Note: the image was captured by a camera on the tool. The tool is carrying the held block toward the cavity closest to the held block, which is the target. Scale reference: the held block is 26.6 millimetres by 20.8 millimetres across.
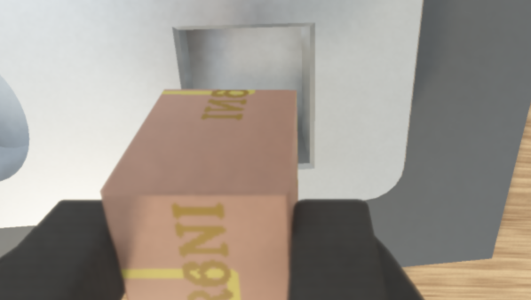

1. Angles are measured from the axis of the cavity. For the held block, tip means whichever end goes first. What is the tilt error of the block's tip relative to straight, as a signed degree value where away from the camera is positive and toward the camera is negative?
+2°
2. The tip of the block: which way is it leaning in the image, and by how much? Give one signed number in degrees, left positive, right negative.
-8°
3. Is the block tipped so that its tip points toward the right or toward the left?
Its tip points toward the right.
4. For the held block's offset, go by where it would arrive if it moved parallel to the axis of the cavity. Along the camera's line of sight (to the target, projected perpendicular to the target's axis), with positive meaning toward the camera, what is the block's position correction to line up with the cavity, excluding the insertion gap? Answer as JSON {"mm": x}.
{"mm": 1.0}
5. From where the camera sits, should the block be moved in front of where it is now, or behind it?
in front
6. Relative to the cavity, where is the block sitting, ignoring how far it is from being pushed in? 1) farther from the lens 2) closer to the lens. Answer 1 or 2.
1
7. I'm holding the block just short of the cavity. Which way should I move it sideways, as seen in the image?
Right.
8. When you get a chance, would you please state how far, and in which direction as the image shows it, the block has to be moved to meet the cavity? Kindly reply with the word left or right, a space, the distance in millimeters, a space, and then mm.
right 3.2 mm
